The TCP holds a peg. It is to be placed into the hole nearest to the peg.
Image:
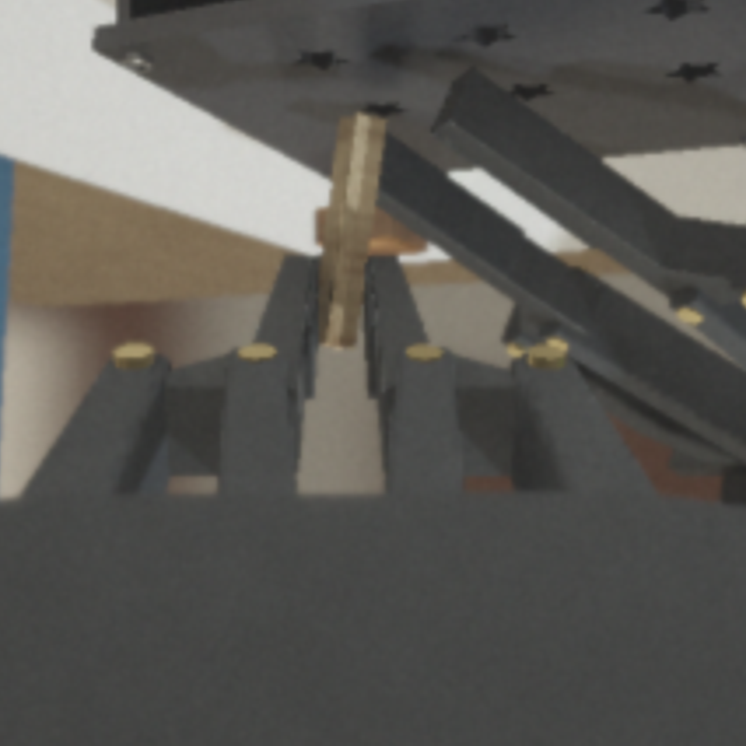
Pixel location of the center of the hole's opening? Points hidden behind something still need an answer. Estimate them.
x=320, y=59
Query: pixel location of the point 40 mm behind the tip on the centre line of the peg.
x=335, y=342
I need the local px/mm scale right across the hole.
5.8
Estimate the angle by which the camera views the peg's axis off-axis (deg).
75 degrees
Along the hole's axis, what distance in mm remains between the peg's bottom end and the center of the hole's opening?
9 mm
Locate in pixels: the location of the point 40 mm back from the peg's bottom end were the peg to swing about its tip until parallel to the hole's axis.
x=362, y=344
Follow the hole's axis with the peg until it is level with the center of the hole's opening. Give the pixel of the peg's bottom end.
x=366, y=70
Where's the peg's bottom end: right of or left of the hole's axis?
Right
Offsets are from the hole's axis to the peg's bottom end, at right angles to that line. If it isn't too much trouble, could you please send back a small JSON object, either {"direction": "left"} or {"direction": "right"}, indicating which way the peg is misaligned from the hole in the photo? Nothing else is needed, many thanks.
{"direction": "right"}
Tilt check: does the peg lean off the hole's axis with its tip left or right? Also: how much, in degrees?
Right, 7 degrees
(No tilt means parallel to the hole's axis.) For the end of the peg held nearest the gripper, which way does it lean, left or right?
left
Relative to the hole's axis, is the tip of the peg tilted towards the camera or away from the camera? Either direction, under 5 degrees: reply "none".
none
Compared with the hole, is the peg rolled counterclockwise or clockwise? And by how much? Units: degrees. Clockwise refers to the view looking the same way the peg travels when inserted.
Hard to tell from this view: probably between 46 degrees clockwise and 12 degrees clockwise. A closer look or another angle would help.
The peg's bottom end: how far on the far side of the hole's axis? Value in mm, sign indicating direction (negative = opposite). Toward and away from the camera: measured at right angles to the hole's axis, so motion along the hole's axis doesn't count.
5
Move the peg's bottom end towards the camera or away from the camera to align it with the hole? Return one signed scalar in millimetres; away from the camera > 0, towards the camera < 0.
-5
